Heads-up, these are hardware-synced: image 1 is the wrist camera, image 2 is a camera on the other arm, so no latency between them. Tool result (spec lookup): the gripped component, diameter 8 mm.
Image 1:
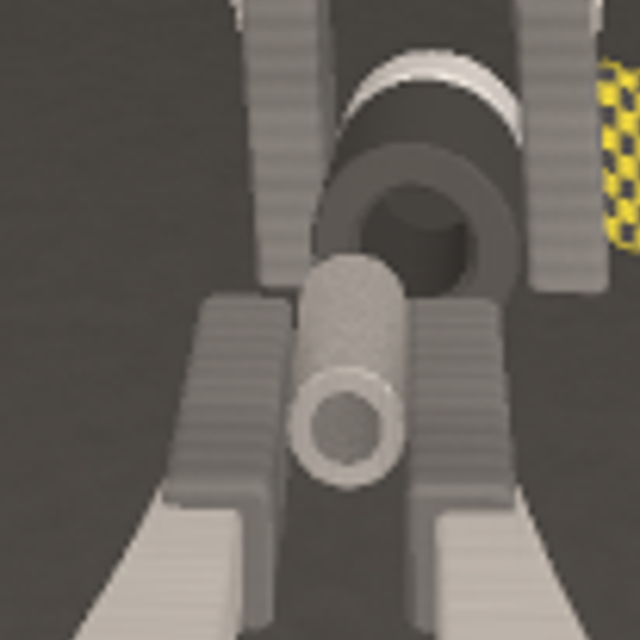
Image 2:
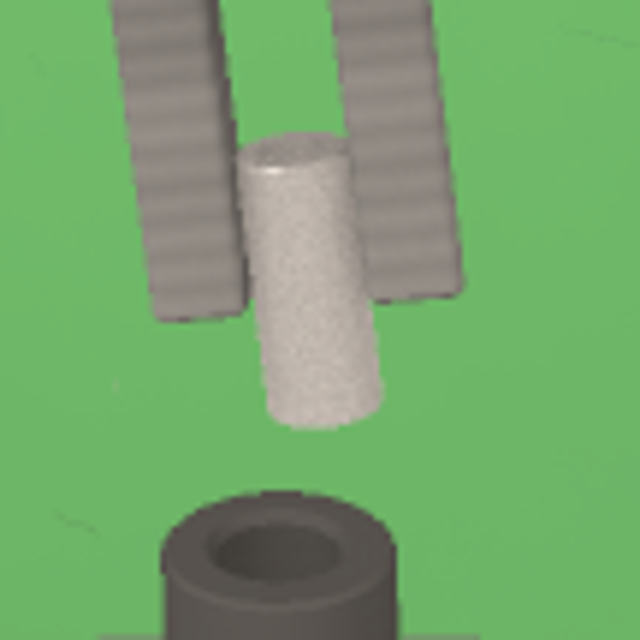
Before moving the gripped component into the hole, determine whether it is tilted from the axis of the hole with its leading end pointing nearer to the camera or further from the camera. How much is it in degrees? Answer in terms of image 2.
0°

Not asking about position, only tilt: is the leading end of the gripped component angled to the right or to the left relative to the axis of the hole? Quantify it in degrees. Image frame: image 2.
5° right

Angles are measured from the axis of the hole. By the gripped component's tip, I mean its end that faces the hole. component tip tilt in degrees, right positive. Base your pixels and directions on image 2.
5

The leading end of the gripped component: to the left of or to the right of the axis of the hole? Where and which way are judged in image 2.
Right

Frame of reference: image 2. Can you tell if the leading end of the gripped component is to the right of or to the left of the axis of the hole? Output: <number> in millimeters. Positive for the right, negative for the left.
3.7
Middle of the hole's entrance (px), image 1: (413, 249)
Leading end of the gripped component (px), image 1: (353, 307)
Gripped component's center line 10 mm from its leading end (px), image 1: (349, 370)
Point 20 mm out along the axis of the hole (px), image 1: (388, 369)
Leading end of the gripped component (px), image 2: (325, 402)
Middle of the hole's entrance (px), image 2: (277, 544)
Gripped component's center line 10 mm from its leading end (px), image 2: (307, 263)
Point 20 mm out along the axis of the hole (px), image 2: (267, 266)
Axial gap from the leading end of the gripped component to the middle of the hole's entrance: 10.2 mm
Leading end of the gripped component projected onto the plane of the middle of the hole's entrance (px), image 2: (330, 542)
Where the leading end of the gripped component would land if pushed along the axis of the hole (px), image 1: (367, 249)

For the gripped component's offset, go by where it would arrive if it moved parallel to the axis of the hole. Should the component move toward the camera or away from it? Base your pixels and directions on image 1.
toward

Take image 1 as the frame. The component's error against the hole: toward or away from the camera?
Away

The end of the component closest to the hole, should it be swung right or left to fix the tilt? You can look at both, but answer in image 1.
It should be swung right.
